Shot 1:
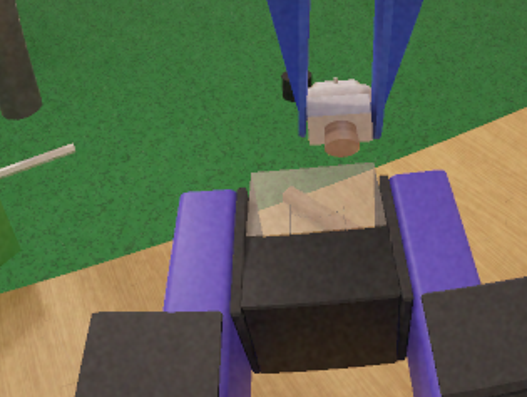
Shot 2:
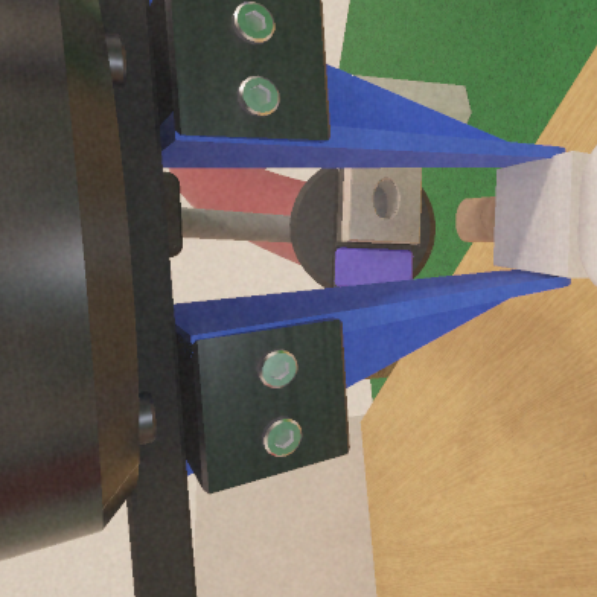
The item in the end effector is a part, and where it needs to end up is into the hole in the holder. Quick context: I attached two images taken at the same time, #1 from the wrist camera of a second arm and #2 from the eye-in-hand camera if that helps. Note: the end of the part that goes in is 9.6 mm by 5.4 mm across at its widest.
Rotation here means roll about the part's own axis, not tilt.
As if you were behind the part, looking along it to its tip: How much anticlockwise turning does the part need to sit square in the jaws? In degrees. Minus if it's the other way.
+6
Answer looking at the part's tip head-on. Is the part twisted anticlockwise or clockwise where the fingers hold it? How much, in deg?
6° anticlockwise
